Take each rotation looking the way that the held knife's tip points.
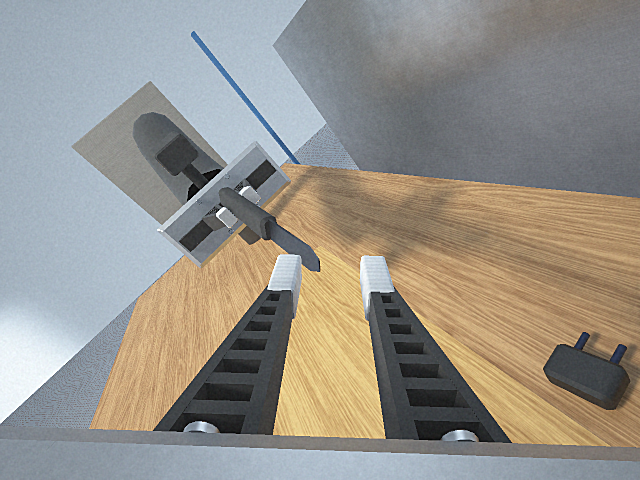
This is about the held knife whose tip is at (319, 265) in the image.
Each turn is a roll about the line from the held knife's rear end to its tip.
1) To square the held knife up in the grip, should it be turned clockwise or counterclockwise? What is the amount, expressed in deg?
clockwise, 31°
